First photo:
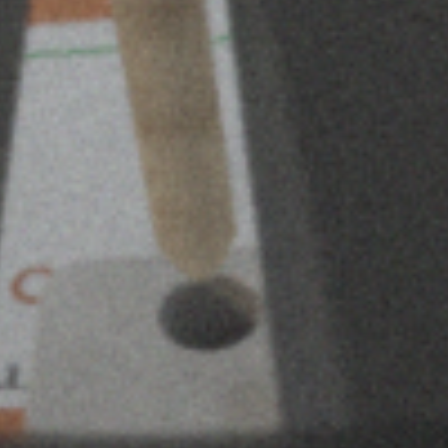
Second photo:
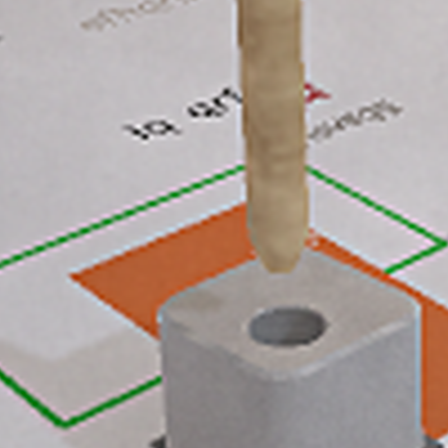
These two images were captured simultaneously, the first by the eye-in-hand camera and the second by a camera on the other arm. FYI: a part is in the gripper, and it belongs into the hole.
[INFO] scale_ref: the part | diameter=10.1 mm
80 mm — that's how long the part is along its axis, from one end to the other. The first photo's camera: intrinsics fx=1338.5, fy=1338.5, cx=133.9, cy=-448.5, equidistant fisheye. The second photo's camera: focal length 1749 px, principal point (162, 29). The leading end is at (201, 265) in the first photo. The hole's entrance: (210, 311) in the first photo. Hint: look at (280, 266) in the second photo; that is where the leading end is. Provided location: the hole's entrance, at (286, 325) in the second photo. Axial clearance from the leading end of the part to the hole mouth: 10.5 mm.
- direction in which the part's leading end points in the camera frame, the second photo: [0.06, 0.94, 0.34]
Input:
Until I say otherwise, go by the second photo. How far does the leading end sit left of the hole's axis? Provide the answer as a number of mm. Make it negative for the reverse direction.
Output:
0.6
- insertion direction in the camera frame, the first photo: [0.13, 0.95, 0.28]
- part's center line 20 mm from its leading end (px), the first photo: (182, 152)
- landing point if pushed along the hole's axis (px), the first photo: (209, 317)
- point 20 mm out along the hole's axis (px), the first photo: (194, 208)
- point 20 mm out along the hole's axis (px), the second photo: (281, 217)
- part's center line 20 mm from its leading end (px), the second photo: (275, 156)
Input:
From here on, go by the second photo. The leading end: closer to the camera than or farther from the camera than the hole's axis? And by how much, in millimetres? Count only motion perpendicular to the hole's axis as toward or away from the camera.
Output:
0.9 mm farther
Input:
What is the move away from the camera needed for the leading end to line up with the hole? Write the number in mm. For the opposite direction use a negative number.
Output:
-0.9
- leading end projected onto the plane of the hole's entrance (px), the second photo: (282, 322)
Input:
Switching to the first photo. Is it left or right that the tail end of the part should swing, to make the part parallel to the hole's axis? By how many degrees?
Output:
0 deg
